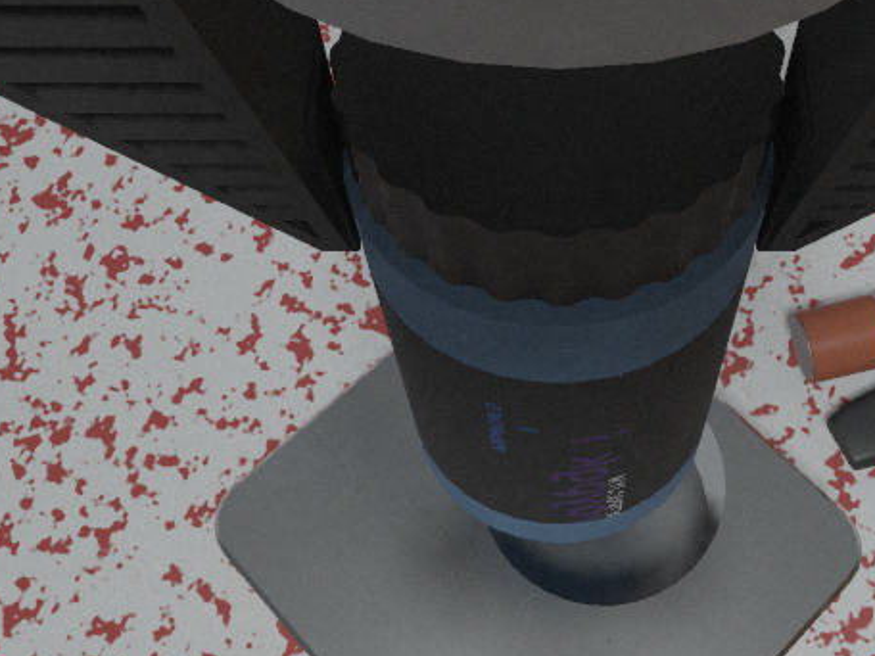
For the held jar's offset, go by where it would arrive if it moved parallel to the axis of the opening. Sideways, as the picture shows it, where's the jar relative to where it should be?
Too far left
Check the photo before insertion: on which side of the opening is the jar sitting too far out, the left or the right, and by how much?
The left, 9.1 mm
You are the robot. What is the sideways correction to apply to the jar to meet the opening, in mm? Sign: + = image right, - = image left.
+9.1 mm
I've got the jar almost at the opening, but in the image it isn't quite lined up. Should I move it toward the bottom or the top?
bottom
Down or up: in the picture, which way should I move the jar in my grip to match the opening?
down
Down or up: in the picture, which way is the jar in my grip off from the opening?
up
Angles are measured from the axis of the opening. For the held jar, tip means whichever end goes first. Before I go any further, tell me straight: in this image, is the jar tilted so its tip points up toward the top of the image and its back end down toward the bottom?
No
